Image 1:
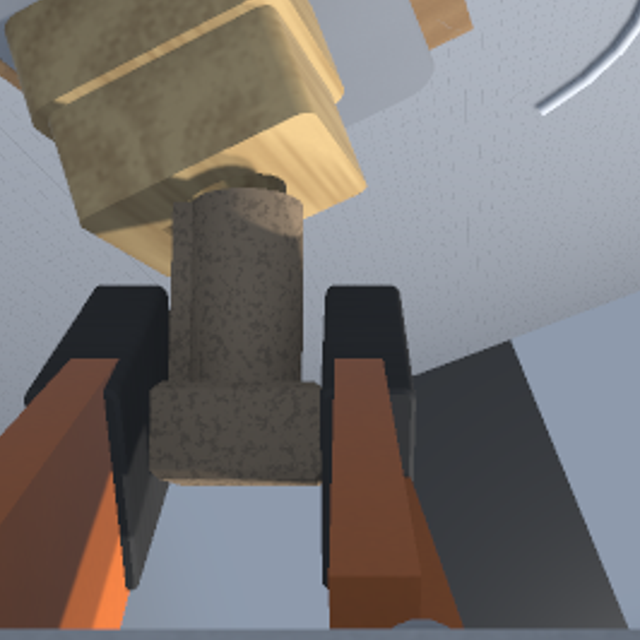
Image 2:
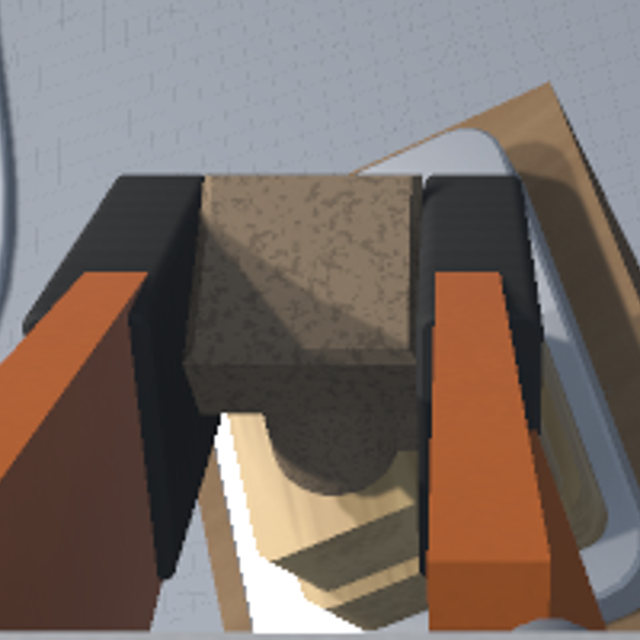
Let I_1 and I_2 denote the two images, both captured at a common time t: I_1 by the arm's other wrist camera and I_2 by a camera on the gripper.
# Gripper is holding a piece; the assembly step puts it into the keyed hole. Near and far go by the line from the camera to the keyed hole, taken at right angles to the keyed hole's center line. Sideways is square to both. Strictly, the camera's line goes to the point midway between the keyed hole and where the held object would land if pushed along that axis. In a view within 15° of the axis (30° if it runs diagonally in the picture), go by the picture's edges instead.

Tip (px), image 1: (248, 206)
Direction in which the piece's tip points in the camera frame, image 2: [0.00, 0.51, 0.86]
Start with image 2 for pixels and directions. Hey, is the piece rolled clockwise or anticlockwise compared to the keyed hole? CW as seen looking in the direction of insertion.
Clockwise
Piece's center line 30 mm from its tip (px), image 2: (312, 294)
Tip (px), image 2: (335, 436)
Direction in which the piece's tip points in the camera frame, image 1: [0.00, -0.99, 0.14]
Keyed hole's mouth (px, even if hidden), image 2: (362, 399)
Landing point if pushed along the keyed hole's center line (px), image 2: (348, 446)
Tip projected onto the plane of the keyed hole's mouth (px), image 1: (239, 183)
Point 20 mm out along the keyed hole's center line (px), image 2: (286, 332)
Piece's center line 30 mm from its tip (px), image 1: (245, 436)
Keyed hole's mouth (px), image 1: (233, 204)
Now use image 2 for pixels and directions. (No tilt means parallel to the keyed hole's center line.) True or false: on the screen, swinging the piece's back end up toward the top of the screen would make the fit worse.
True
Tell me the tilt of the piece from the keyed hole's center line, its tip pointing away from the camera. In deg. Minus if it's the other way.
+10.4
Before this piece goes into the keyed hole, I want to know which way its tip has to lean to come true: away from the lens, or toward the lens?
Toward the lens
